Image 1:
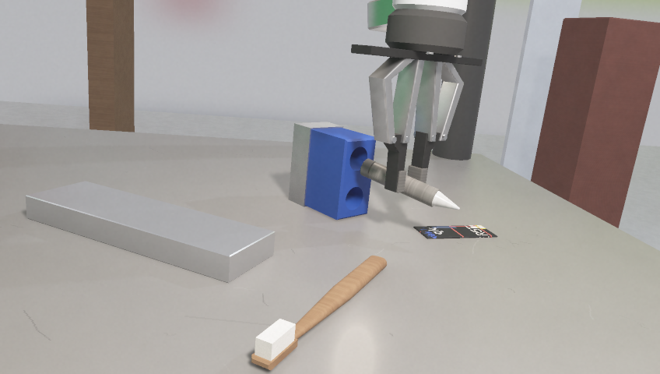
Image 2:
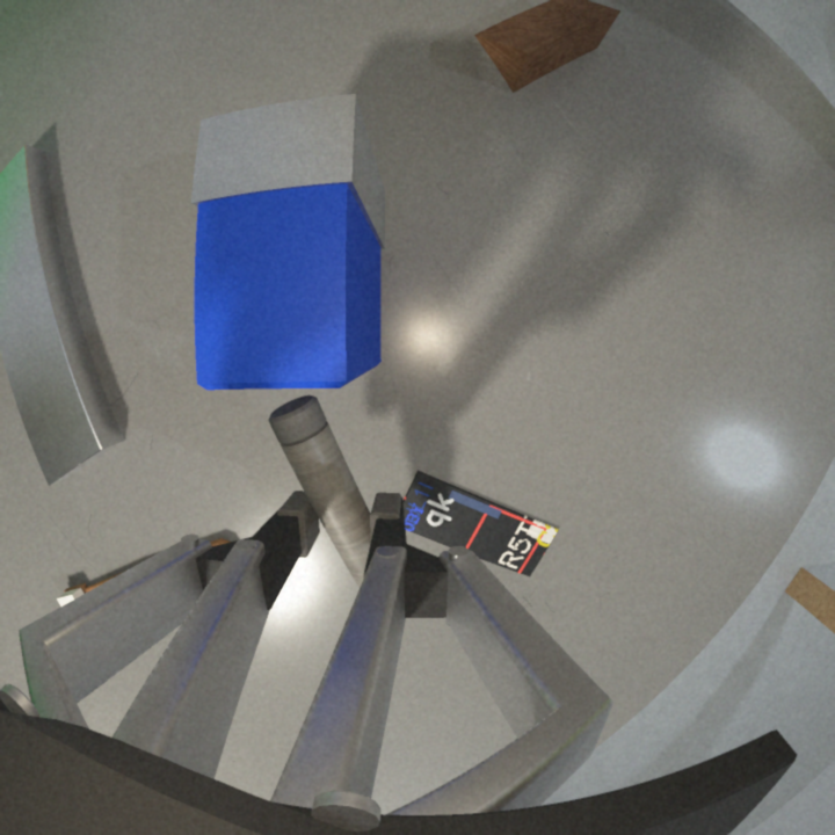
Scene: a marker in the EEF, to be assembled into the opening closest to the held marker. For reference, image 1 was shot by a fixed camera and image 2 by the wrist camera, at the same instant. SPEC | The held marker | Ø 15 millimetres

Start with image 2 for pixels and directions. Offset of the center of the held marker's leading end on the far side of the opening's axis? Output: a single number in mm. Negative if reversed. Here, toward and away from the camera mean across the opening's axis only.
4.5
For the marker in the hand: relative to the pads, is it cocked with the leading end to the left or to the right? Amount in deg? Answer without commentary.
19° left
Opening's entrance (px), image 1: [358, 158]
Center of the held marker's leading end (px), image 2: [291, 405]
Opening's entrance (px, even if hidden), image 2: [284, 381]
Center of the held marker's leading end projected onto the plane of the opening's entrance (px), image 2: [289, 379]
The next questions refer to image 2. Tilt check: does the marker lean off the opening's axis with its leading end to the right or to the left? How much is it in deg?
21° left
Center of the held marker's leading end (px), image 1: [364, 166]
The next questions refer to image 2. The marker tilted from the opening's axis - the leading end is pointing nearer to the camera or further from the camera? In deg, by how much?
5° nearer
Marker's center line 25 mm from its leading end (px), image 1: [390, 178]
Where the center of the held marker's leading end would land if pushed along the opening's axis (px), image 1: [358, 164]
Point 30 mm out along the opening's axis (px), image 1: [384, 167]
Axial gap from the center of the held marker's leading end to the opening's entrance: 7.2 mm
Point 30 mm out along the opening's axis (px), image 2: [291, 490]
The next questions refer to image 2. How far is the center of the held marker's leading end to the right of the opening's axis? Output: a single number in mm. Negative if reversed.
1.6
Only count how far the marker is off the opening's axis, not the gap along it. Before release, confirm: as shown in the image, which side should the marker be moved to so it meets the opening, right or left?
Left
